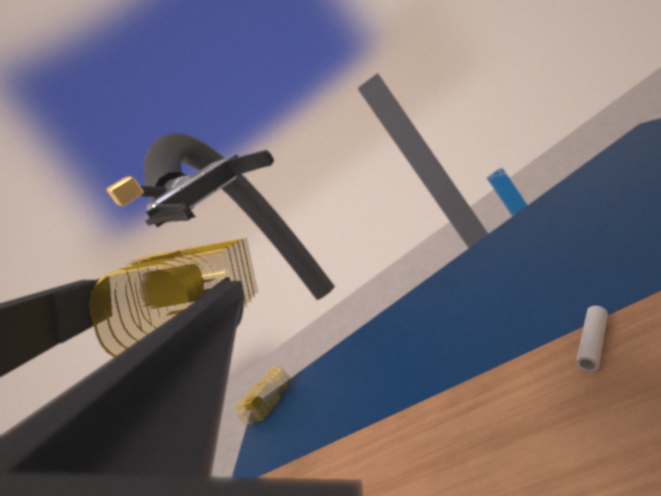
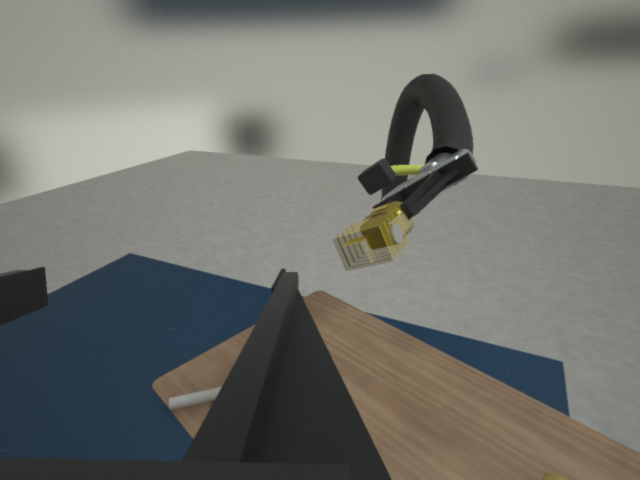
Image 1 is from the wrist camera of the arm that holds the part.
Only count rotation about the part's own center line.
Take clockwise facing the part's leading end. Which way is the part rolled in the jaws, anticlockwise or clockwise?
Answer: clockwise

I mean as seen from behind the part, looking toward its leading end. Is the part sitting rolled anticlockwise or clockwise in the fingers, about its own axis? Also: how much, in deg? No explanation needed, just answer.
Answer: 11° anticlockwise

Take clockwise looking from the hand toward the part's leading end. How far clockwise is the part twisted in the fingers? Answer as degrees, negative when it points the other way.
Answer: -11

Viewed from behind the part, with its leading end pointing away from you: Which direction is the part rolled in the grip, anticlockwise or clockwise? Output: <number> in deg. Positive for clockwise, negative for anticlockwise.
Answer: -11
